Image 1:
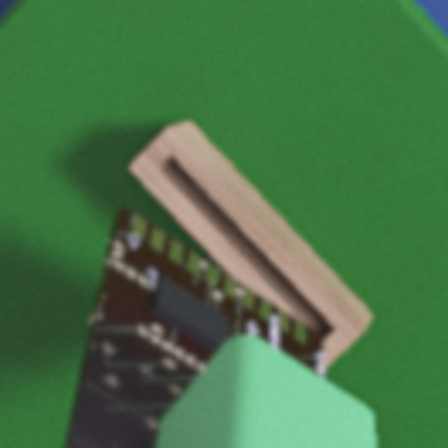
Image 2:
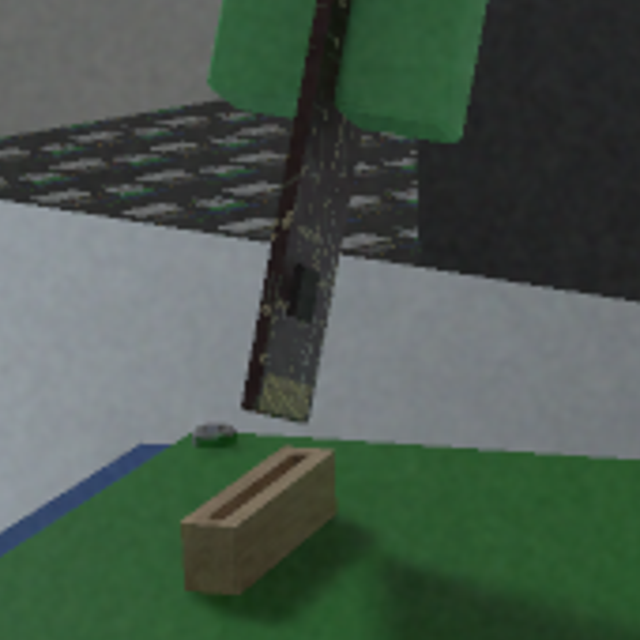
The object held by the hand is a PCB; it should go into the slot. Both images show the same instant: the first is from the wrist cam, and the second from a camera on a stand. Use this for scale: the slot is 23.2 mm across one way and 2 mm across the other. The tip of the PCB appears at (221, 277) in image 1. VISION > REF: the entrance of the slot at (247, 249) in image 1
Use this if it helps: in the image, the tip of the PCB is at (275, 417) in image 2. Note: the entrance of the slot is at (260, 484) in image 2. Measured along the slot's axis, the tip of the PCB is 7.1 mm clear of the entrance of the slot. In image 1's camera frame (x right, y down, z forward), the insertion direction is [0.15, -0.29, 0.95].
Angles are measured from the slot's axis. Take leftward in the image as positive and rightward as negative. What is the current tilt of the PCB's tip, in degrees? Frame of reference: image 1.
9°
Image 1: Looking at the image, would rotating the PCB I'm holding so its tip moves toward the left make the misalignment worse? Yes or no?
Yes
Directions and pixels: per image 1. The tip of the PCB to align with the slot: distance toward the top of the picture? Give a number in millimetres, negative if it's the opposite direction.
1.6
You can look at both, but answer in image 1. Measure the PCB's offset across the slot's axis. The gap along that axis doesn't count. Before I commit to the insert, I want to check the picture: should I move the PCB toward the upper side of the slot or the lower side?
Move it toward the upper side in the picture.
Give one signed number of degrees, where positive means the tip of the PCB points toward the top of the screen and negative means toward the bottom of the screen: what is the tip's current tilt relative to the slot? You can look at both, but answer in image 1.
18
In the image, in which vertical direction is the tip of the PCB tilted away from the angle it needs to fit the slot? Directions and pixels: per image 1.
Up
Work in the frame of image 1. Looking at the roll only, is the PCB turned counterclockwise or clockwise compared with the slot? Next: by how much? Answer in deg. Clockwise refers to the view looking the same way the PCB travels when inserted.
counterclockwise, 7°
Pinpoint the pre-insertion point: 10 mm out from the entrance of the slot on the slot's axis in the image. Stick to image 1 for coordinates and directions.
(225, 266)
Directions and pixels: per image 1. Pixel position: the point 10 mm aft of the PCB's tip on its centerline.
(216, 332)
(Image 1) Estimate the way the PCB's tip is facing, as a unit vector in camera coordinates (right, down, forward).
[-0.02, -0.58, 0.81]
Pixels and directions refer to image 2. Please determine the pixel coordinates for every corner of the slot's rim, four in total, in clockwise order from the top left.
(205, 518), (293, 452), (311, 453), (224, 519)
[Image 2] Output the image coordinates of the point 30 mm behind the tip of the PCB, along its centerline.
(330, 125)
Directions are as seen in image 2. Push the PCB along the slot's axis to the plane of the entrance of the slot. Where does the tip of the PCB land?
(279, 484)
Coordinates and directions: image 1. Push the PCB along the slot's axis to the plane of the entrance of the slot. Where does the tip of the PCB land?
(236, 265)
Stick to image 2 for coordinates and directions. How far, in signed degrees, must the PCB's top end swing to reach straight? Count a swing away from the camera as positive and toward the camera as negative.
-16°
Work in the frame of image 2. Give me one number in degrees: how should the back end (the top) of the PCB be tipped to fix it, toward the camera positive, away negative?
+16°
